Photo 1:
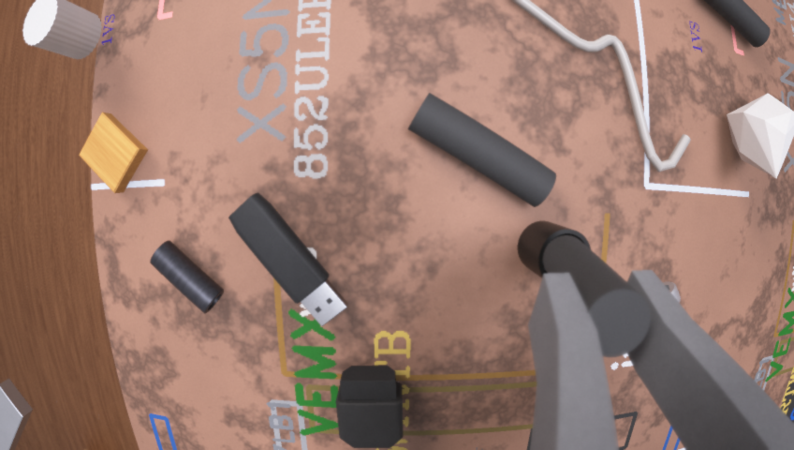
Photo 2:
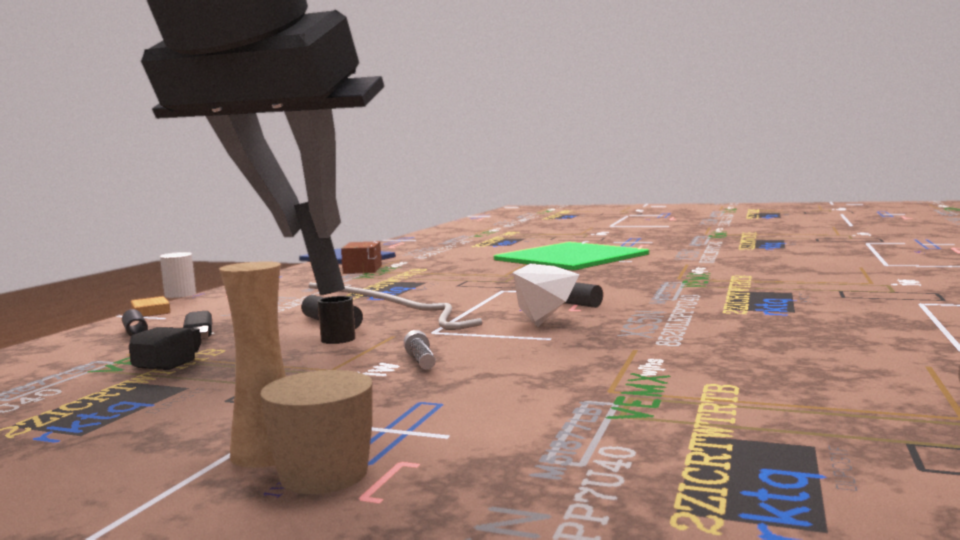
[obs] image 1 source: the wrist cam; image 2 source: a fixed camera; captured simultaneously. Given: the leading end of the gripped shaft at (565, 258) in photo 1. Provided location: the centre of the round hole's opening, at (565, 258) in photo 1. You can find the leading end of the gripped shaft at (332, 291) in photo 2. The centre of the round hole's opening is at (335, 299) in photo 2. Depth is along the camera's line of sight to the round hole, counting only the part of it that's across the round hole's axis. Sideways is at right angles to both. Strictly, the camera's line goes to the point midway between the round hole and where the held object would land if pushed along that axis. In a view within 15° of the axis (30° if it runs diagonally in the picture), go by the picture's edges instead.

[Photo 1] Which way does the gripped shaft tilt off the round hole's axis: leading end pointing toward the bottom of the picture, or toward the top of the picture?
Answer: Up
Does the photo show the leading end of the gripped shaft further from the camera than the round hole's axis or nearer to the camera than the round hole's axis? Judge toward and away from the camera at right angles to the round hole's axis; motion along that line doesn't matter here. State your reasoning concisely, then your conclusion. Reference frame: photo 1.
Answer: Photo 1: leading end at (565, 258), round hole at (565, 258)
Photo 2: leading end at (332, 291), round hole at (335, 299)
Let g be the gap along the axis, d the offset away from photo 1's camera, and s the offset downward in photo 1
s ≈ -0.1 mm
In photo 1 it looks -0.2 mm out along the axis: 0.45 g + 0.89 d = -0.2
In photo 2 it looks 4.2 mm out along the axis: 0.98 g - 0.16 d - 0.11 s = 4.2
Solving: g = 3.9 mm, d = -2.2 mm
Answer: Nearer
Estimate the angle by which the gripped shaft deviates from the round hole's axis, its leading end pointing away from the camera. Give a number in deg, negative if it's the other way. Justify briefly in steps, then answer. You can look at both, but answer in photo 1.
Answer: If it were straight, the gripped shaft would be seen about 27° from end-on
It's seen about 19° from end-on
Its tail end leans 27 - 19 = 8° nearer to the camera, so its leading end points further from the camera
Answer: 8
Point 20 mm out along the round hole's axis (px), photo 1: (594, 273)
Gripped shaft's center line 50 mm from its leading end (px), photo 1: (617, 323)
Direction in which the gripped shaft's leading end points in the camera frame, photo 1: [0.20, -0.20, 0.96]
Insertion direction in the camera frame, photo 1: [0.01, -0.15, 0.99]
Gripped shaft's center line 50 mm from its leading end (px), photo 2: (307, 202)
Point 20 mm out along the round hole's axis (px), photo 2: (332, 262)
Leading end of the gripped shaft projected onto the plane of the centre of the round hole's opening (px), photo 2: (332, 298)
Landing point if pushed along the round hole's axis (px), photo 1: (560, 255)
